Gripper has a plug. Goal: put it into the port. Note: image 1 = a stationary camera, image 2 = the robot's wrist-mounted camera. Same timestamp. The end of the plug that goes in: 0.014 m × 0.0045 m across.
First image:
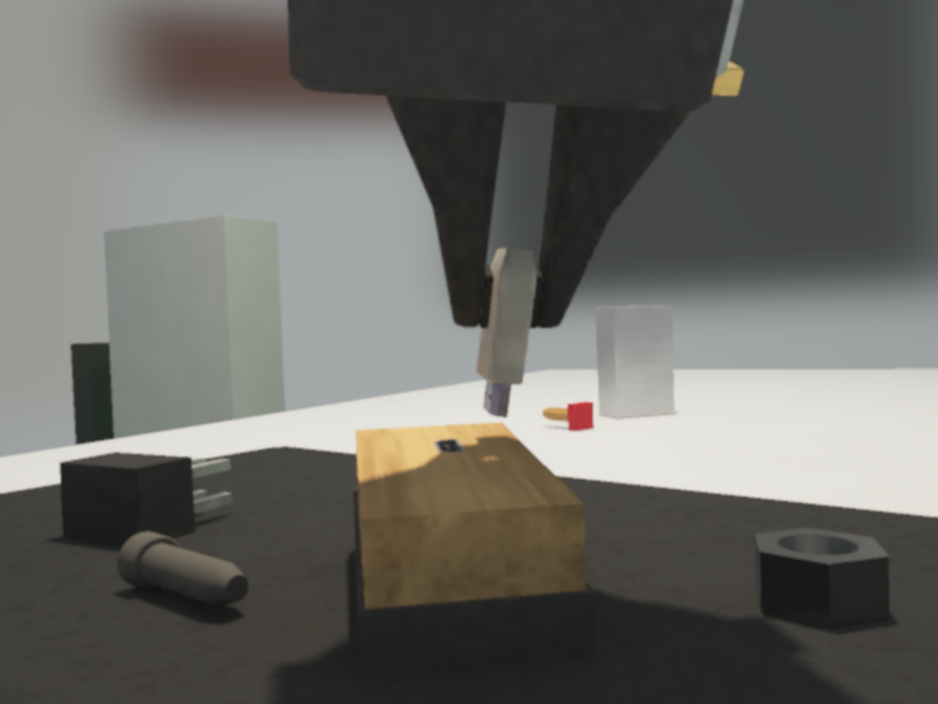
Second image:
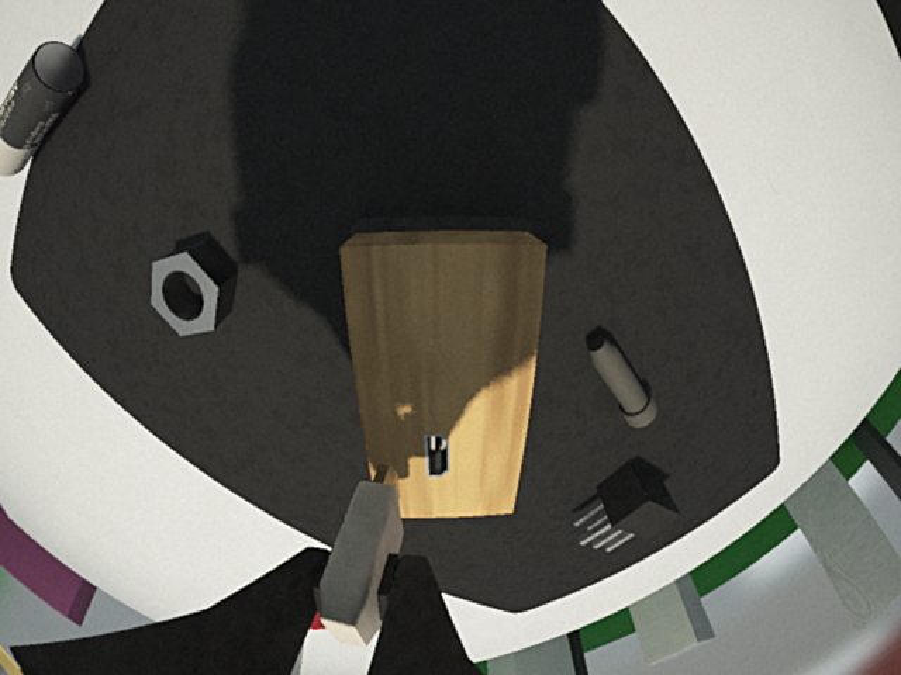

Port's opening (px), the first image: (448, 445)
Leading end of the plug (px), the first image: (494, 412)
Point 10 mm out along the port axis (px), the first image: (447, 407)
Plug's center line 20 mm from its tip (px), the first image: (503, 337)
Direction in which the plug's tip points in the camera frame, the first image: [-0.12, 0.99, 0.08]
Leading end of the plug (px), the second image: (390, 482)
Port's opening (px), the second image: (438, 456)
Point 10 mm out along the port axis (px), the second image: (438, 483)
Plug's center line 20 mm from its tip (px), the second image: (371, 545)
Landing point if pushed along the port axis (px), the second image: (392, 462)
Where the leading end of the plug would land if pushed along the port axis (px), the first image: (494, 441)
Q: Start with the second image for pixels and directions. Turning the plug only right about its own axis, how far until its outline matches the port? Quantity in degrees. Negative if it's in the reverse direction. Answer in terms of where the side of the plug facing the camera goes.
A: 0
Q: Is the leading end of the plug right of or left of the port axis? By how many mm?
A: 12.3 mm left
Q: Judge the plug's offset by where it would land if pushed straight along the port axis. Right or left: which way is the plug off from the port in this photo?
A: It's off to the left.
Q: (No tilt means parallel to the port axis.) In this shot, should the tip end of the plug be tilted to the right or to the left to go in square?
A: It should be tilted to the left.
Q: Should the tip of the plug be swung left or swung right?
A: It should be swung left.
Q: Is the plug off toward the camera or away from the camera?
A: away from the camera
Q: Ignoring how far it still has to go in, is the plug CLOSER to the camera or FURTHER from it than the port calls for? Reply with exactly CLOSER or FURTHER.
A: FURTHER
